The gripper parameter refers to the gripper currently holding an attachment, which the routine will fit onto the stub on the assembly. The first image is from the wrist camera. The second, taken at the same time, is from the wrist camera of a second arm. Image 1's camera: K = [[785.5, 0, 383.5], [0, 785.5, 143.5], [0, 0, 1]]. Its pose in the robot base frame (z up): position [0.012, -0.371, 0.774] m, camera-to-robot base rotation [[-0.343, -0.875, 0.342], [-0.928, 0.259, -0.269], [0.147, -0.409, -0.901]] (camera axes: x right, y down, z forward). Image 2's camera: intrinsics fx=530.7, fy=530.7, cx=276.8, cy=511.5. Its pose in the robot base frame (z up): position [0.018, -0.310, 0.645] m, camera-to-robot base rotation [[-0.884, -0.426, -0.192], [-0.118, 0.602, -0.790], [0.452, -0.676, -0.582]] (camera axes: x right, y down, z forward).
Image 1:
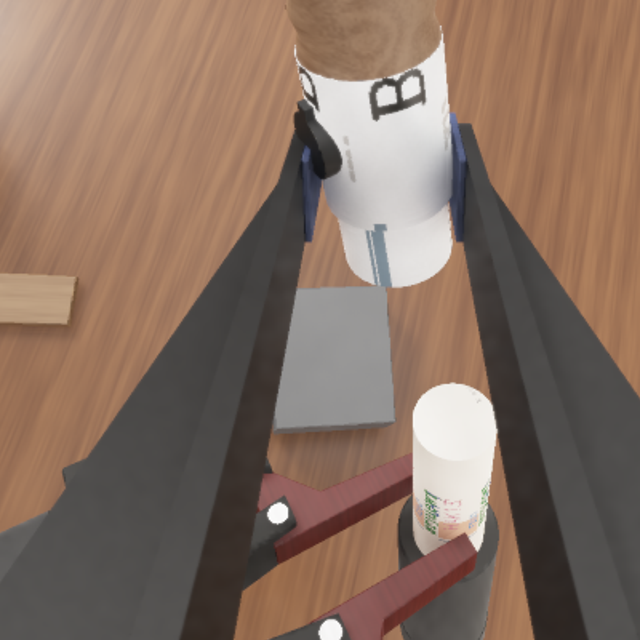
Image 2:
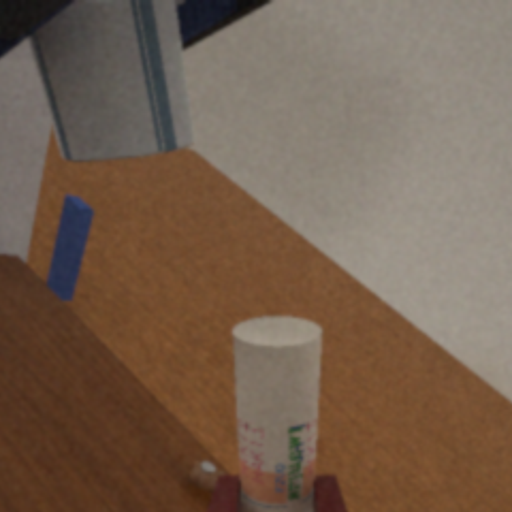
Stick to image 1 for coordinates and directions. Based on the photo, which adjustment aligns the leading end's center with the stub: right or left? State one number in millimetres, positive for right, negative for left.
+11.9
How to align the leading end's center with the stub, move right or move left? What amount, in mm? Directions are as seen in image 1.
11.9 mm right
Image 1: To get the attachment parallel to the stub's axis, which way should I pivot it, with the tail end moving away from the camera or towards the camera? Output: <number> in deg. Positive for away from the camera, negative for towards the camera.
-2.2
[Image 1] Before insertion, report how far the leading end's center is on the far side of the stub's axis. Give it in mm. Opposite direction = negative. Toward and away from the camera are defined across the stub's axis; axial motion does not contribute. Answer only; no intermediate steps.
+20.7
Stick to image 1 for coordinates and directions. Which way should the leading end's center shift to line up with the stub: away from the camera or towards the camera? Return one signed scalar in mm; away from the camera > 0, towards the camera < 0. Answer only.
-20.7
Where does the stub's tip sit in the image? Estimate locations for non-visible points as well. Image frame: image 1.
[454, 420]
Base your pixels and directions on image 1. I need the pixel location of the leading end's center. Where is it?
[398, 247]
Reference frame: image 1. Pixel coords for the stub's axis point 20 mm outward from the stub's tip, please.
[458, 363]
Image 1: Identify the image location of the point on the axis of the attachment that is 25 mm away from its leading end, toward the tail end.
[384, 150]
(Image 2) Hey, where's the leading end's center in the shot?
[130, 150]
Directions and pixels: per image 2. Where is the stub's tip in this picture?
[277, 330]
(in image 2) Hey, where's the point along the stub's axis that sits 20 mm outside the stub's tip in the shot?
[277, 212]
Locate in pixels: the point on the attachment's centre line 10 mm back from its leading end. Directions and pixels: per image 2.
[112, 70]
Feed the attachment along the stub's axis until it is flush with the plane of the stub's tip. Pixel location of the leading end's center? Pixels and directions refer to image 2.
[154, 329]
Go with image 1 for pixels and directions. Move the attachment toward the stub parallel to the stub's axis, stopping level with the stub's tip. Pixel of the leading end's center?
[400, 334]
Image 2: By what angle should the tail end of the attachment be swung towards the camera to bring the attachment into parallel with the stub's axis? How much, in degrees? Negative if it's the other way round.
-2.8
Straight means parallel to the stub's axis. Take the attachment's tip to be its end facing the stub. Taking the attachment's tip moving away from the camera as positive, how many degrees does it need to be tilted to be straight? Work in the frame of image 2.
-2.8°
